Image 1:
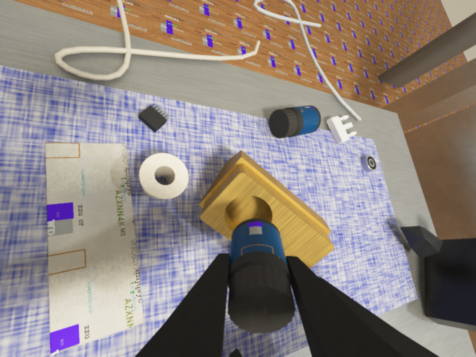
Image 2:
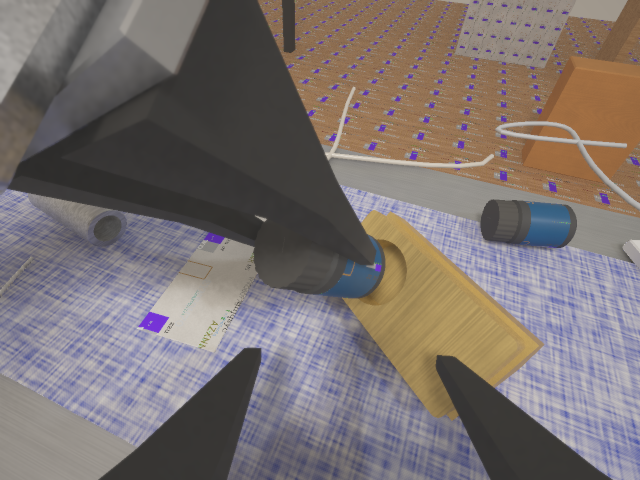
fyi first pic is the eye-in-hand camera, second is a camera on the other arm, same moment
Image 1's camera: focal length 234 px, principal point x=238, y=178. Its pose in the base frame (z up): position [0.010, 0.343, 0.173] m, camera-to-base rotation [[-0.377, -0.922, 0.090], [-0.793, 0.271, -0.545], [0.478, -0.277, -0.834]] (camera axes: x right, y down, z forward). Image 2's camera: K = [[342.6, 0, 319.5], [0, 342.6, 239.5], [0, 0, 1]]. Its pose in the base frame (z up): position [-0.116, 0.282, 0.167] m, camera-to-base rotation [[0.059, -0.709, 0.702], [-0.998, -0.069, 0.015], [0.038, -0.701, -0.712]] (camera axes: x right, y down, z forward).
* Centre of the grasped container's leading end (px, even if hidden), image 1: x=255, y=237
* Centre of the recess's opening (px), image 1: x=248, y=216
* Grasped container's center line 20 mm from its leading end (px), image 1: x=257, y=260
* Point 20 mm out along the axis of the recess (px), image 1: x=248, y=233
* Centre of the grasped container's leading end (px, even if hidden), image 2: x=358, y=265
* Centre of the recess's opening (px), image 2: x=375, y=271
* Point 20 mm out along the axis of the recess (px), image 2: x=354, y=266
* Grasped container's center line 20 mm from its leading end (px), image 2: x=331, y=259
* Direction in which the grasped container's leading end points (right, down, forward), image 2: [0.62, 0.19, 0.76]
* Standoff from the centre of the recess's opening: 23.0 mm
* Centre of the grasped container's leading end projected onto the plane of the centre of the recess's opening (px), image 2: x=382, y=272
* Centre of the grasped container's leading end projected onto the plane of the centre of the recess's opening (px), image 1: x=253, y=217
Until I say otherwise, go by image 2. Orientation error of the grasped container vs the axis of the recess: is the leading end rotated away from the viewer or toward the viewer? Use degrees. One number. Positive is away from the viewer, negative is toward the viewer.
-0.1
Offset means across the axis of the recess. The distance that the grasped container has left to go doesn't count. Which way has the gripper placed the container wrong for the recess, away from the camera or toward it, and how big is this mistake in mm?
Toward the camera, 4.0 mm.
